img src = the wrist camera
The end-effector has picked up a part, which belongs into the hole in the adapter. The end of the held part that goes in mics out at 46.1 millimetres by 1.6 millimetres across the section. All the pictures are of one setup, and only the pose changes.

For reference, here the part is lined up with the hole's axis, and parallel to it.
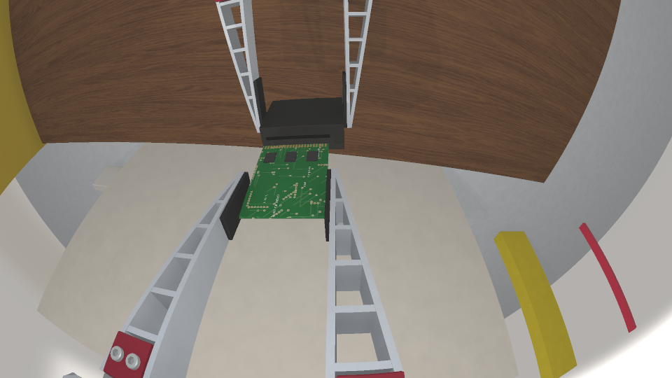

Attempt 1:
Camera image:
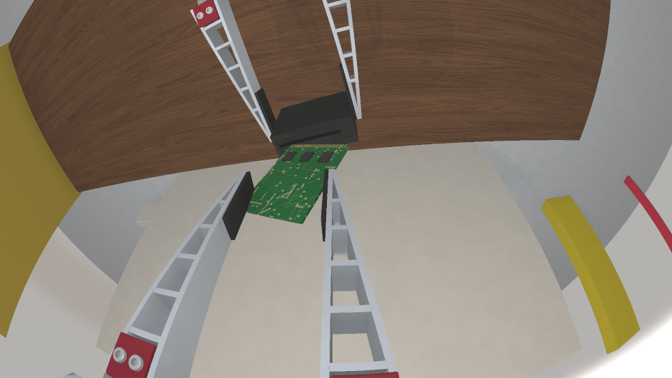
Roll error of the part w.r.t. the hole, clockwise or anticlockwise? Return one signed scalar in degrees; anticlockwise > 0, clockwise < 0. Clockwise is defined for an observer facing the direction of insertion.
0.1

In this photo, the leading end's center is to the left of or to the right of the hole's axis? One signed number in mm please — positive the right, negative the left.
7

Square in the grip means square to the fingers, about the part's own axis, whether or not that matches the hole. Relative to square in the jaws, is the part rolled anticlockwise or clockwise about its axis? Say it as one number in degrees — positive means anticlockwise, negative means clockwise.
14.6

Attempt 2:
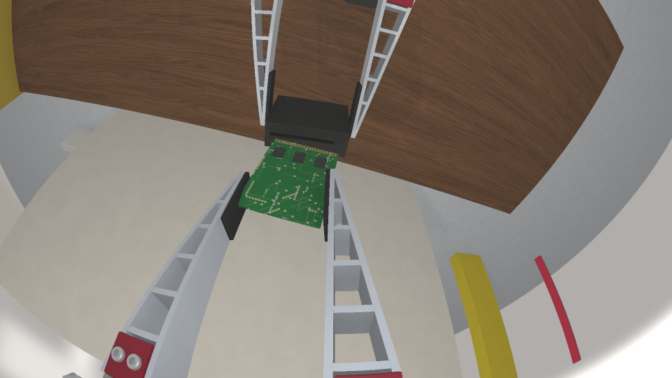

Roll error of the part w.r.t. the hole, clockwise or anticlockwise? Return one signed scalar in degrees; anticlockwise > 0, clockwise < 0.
-0.6

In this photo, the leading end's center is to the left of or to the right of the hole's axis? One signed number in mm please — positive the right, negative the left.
4

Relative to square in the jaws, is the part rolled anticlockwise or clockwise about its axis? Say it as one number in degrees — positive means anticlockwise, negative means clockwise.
-13.1

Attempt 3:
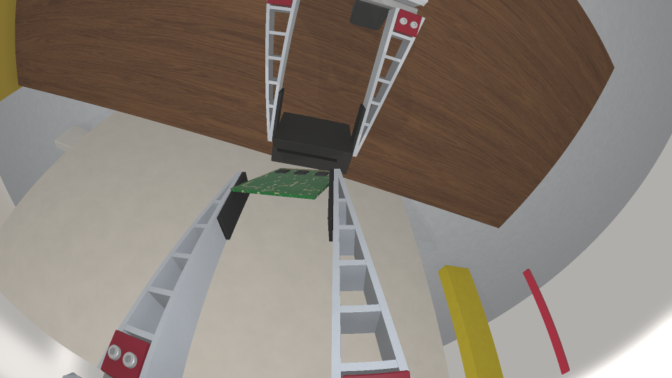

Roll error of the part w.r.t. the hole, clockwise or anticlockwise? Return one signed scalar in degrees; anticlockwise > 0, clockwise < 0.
15.3

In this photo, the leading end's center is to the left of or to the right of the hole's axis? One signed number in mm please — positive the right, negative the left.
4

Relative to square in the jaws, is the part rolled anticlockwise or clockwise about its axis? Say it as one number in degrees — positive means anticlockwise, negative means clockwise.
-2.8

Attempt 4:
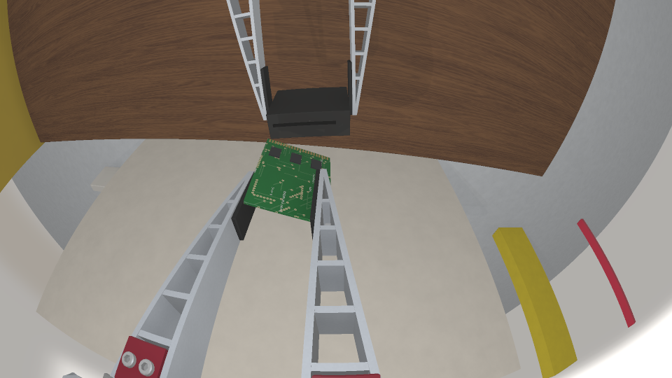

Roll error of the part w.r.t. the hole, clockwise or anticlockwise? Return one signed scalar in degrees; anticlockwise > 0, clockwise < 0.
-23.6

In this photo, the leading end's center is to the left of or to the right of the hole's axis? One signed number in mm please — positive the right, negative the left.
0

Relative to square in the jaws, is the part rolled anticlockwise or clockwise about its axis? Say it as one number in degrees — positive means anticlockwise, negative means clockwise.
-23.5

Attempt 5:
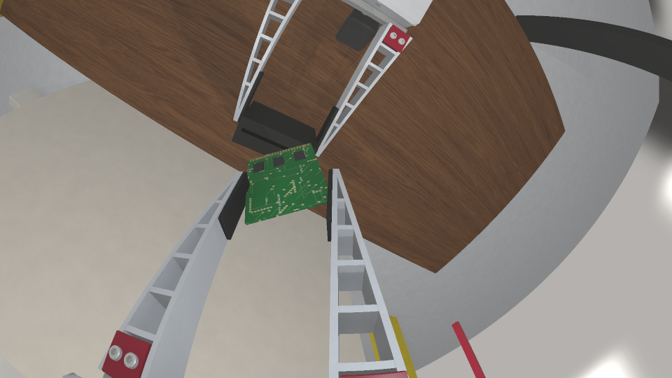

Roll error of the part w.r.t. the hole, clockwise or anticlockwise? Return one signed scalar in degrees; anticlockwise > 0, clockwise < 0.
39.1

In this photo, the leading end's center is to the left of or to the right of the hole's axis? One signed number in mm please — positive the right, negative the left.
8

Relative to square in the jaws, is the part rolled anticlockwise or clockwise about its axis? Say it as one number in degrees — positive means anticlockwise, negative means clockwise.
6.7

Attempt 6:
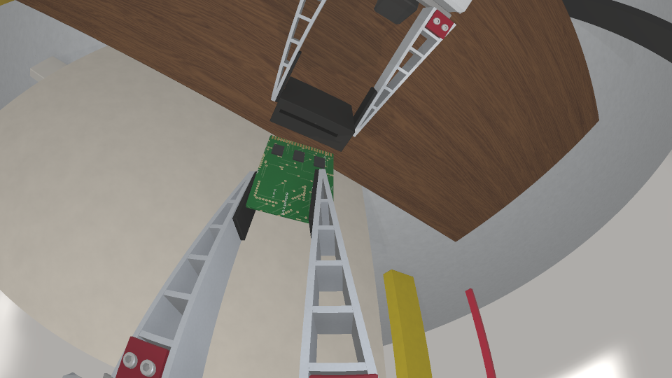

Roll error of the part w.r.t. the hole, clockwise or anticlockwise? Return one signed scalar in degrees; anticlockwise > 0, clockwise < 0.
7.2

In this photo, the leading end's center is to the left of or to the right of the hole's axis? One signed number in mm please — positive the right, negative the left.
-2

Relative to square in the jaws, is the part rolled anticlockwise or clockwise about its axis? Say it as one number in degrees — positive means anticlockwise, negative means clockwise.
-23.0

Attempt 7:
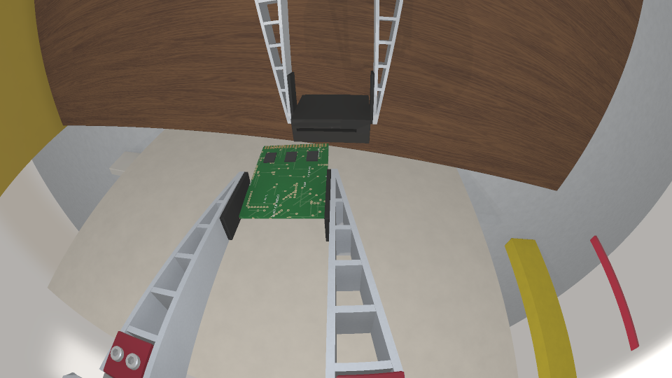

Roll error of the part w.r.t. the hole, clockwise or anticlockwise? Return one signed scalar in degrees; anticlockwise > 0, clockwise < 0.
0.0

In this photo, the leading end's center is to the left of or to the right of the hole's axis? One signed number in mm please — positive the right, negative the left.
-19

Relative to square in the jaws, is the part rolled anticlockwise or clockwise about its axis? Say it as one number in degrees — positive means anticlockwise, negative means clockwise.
0.0
